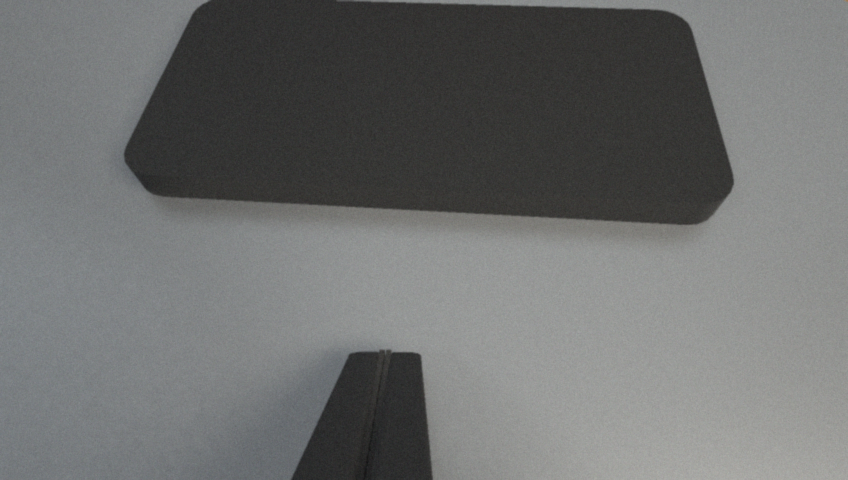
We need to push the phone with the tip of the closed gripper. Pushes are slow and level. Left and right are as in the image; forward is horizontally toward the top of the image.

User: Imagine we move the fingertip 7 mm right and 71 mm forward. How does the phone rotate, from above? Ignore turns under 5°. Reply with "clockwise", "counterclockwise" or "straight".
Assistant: straight

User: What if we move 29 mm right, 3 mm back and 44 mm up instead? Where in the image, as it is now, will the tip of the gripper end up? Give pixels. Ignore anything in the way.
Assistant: (611, 258)

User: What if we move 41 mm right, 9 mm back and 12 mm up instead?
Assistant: (638, 390)

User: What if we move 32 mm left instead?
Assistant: (217, 363)
